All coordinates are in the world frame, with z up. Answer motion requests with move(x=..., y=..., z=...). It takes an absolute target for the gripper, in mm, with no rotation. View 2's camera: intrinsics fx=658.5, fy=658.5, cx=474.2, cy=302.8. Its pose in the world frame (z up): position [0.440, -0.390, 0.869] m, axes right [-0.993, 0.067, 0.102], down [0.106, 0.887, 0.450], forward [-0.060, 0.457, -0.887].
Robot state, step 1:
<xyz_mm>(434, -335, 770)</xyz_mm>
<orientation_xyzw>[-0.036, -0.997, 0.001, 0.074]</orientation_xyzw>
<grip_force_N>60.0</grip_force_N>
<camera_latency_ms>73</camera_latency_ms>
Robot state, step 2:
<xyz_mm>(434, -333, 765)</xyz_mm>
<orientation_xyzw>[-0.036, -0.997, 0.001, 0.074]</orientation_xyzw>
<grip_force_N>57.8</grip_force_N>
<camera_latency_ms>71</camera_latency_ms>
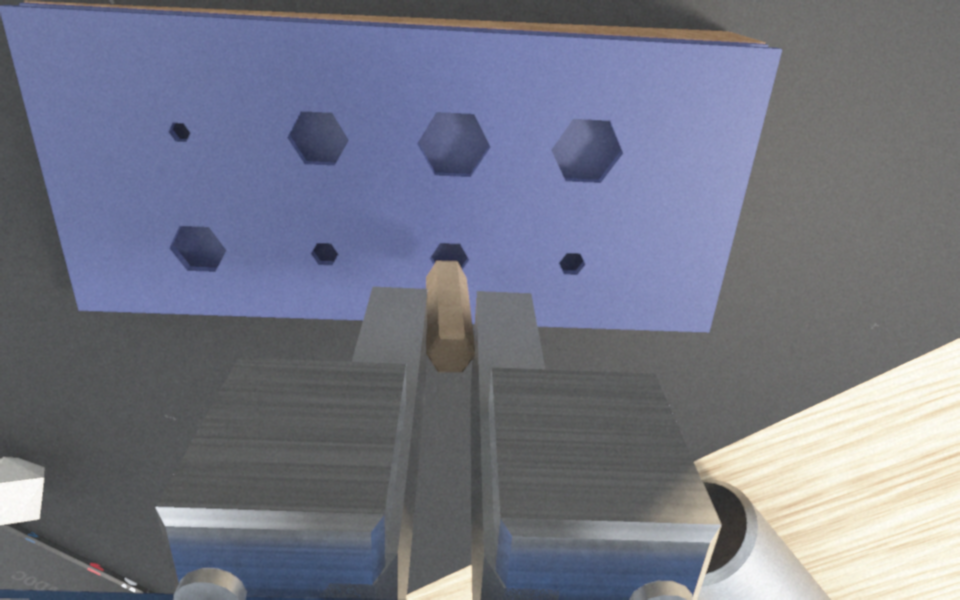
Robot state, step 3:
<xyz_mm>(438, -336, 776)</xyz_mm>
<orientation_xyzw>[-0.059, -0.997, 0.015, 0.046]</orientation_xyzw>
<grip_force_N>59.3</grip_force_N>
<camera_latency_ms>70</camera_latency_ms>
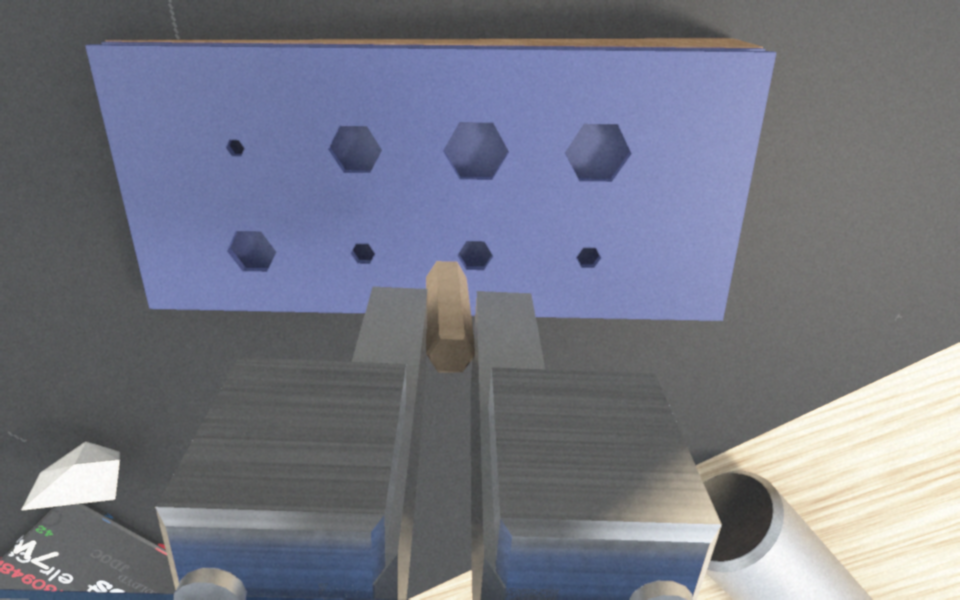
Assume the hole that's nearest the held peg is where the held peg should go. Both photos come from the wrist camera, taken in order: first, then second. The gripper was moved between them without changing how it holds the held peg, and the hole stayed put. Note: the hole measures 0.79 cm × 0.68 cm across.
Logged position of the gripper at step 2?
(434, -333, 765)
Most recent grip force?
59.3 N
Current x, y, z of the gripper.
(438, -336, 776)
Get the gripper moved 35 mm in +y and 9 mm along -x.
move(x=429, y=-301, z=776)
